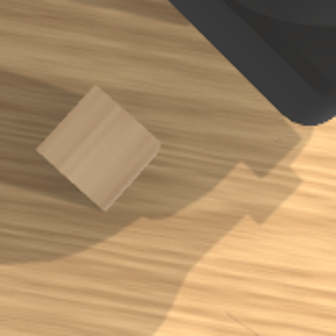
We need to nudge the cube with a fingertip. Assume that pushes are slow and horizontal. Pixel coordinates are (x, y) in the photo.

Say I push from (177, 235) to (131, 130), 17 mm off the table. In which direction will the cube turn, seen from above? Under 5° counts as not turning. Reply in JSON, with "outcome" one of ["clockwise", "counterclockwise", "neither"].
{"outcome": "counterclockwise"}
